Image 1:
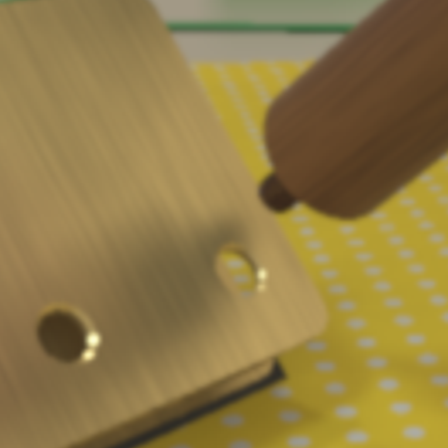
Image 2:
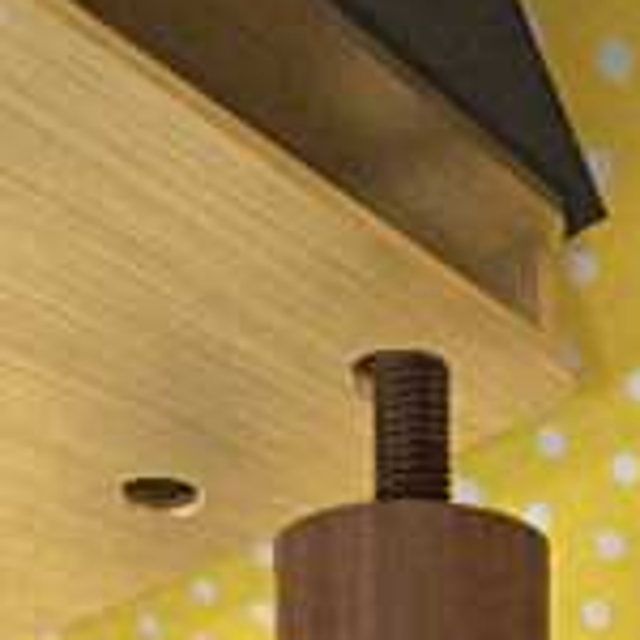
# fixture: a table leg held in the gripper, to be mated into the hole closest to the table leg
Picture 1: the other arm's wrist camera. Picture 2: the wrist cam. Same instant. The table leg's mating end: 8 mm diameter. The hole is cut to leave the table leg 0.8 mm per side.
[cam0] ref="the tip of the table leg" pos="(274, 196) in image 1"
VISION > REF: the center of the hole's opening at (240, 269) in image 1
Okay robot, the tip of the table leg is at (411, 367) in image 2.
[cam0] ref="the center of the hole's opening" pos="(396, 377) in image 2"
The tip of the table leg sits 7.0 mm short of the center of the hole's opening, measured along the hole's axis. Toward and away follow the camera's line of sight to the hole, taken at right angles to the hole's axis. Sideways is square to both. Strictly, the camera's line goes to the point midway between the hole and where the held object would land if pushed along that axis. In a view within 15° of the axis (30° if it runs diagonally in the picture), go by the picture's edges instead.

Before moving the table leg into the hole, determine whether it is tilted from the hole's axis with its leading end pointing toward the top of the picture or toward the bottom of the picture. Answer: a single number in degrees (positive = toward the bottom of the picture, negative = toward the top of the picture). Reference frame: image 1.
-1
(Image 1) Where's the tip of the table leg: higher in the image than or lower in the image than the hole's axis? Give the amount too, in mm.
6.2 mm higher
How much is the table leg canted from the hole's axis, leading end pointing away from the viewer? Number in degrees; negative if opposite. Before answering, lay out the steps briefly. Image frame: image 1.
If it were straight, the table leg would be seen about 47° from end-on
It's seen about 42° from end-on
Its back end leans 47 - 42 = 5° toward the viewer, so its leading end points away from the viewer
=> +5
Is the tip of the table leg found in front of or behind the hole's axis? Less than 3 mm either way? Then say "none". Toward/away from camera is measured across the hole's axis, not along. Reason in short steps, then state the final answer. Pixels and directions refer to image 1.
Image 1: leading end at (274, 196), hole at (240, 269)
Image 2: leading end at (411, 367), hole at (396, 377)
Let g be the gap along the axis, d the offset away from image 1's camera, and s the offset downward in image 1
s ≈ -6.2 mm
In image 1 it looks 13.8 mm out along the axis: 0.7 g + 0.72 d + 0.01 s = 13.8
In image 2 it looks -1.0 mm out along the axis: 0.86 g - 0.42 d + 0.27 s = -1.0
Solving: g = 6.9 mm, d = 12.5 mm
=> Behind
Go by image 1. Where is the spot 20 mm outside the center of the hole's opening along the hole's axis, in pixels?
(301, 218)
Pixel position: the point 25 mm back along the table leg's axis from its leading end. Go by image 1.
(347, 135)
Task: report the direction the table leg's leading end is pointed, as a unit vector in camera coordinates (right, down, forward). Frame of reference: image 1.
[-0.55, 0.48, 0.68]
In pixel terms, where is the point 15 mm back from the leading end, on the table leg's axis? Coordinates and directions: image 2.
(412, 515)
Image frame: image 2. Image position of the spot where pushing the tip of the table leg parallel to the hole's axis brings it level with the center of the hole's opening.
(408, 301)
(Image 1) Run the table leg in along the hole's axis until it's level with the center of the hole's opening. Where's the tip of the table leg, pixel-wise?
(254, 213)
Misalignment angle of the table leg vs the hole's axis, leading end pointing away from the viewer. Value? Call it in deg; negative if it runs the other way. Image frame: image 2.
-5
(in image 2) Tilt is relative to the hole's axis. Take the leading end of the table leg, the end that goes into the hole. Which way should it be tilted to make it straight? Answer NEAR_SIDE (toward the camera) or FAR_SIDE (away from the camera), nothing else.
FAR_SIDE
